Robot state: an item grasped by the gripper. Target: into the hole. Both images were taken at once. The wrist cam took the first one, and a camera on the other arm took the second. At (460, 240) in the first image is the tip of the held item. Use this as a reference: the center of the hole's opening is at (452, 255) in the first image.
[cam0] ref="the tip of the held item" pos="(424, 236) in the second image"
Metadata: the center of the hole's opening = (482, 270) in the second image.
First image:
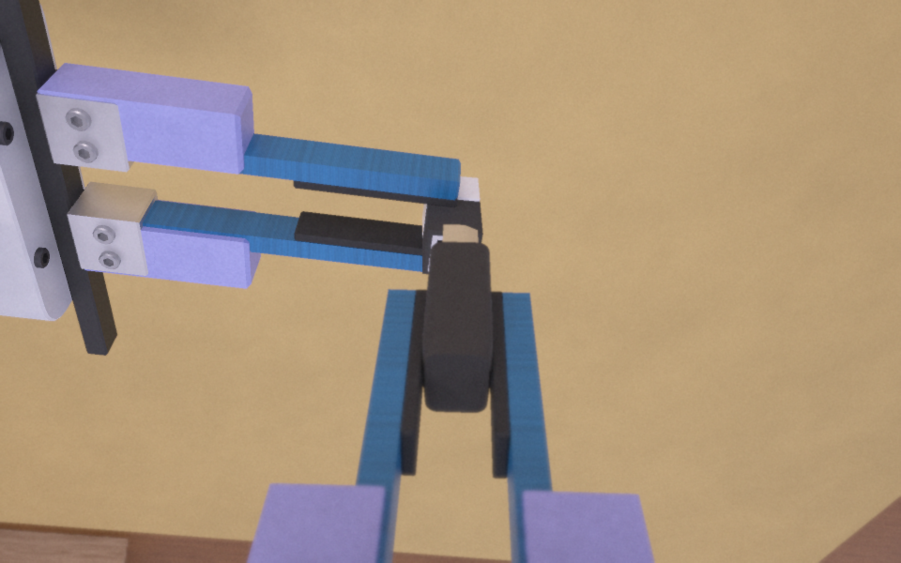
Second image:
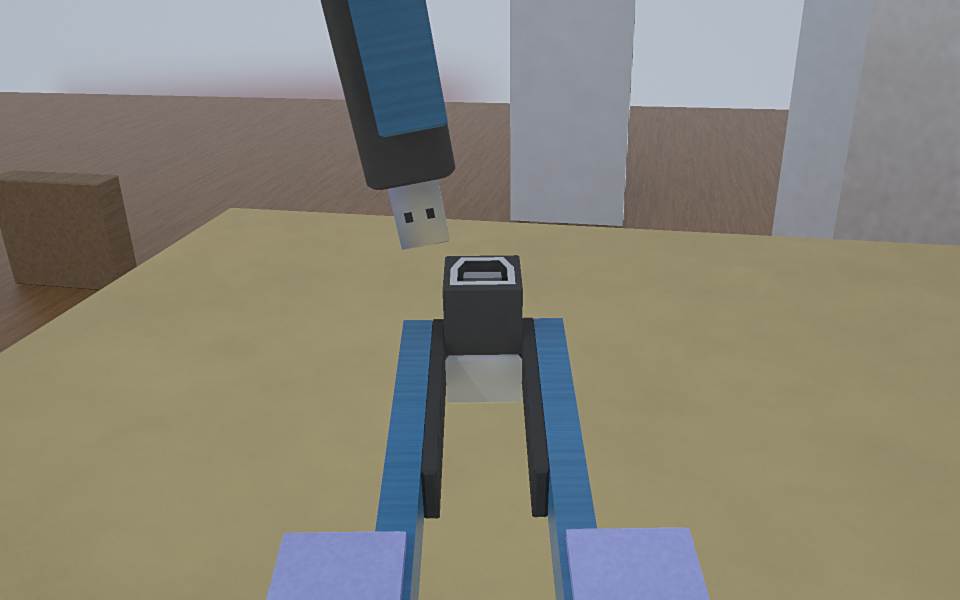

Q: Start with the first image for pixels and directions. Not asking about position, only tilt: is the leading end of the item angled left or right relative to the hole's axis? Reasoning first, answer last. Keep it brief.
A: Leading end at (460, 240)
30 mm back along its center line: (458, 323)
If it were straight, that would be at (466, 341)
The difference has a component of 7.0 px left
At about 5.44 px/mm, that's 7.0 / 5.44 = 1.3 mm
Its back end leans asin(1.3 / 30) = 2° that way, so its leading end points right
=> right

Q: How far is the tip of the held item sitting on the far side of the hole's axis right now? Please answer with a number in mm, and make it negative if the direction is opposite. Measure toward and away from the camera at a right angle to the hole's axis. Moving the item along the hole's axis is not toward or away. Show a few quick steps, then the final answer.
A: The first image: leading end at (460, 240), hole at (452, 255)
The second image: leading end at (424, 236), hole at (482, 270)
Let g be the gap along the axis, d the offset away from the first image's camera, and s the offset to the right in the first image
s ≈ 2.0 mm
In the first image it looks -3.1 mm out along the axis: 0.64 g + 0.77 d - 0.01 s = -3.1
In the second image it looks 5.9 mm out along the axis: 0.89 g + 0.08 d + 0.45 s = 5.9
Solving: g = 6.5 mm, d = -9.4 mm
=> -9.4

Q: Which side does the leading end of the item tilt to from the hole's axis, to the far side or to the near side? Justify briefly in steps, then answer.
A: If it were straight, the item would be seen about 38° from end-on
It's seen about 30° from end-on
Its back end leans 38 - 30 = 8° to the near side, so its leading end points to the far side
=> far side

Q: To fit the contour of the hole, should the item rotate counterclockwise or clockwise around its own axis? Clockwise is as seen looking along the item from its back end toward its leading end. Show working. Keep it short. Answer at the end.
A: Across its leading end, its midline runs from (443, 240) to (477, 241)
Matched to the hole, that would run from (443, 238) to (477, 242)
So it's rolled about 6° counterclockwise
=> clockwise
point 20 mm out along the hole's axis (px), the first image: (454, 316)
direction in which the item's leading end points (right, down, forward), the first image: [0.02, -0.55, 0.84]
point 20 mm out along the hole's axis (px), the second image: (480, 158)
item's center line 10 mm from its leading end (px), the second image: (413, 181)
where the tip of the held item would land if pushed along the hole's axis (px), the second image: (426, 270)
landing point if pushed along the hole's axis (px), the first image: (459, 222)

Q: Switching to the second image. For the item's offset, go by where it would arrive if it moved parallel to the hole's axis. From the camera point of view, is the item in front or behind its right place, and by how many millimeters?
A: Behind, 0.8 mm

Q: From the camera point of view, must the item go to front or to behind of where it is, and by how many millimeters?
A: To front, 0.8 mm
